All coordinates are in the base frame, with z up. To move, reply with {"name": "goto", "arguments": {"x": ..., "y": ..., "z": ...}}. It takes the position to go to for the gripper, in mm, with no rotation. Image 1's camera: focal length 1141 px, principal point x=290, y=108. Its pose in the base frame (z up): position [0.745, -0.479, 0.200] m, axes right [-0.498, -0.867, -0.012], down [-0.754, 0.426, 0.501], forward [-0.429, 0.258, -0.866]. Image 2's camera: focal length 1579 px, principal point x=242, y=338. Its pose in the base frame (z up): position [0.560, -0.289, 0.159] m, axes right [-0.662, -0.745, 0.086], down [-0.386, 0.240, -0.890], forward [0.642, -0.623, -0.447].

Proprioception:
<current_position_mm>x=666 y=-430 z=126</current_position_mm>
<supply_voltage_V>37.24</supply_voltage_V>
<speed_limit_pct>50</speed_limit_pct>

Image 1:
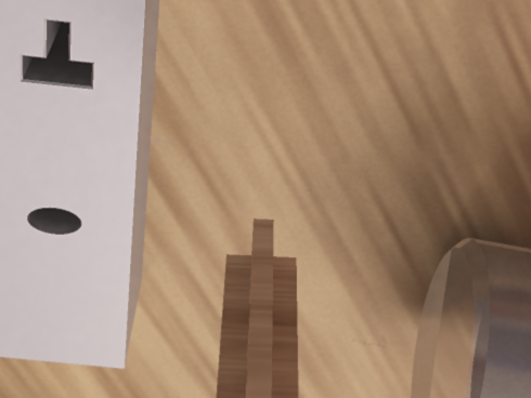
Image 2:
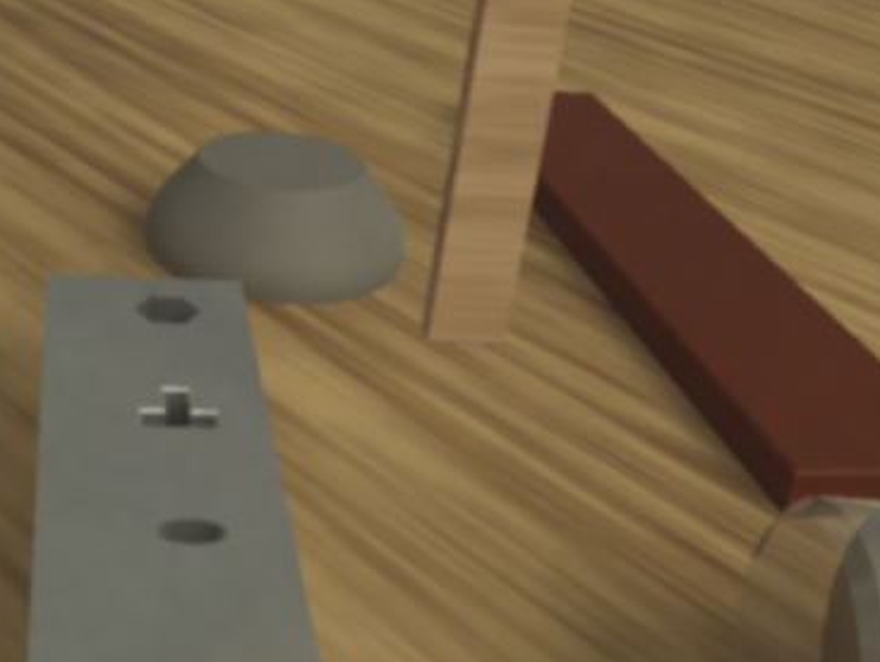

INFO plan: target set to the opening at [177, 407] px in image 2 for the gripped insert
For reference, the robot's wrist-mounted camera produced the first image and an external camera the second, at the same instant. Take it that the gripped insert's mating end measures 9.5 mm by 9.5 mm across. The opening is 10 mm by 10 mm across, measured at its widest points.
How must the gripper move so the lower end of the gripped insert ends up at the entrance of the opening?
{"name": "goto", "arguments": {"x": 697, "y": -413, "z": 105}}
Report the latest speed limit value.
50%
